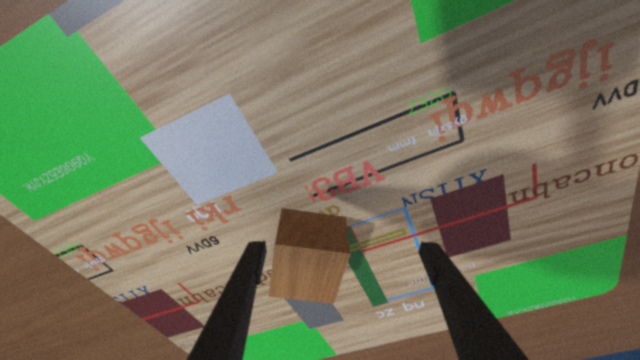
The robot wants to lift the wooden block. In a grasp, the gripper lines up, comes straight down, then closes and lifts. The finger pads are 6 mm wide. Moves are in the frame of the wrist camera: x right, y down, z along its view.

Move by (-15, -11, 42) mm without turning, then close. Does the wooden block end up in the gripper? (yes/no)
no

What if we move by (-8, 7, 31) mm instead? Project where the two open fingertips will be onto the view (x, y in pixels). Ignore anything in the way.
(263, 244) and (382, 245)

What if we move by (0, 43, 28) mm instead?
(277, 319) and (399, 320)

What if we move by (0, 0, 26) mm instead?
(276, 233) and (400, 233)

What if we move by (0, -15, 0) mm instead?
(266, 207) and (419, 209)

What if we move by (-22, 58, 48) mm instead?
(244, 327) and (350, 327)

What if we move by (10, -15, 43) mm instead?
(299, 199) and (408, 200)

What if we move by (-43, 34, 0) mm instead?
(157, 332) and (311, 332)

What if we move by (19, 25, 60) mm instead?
(315, 263) and (414, 263)
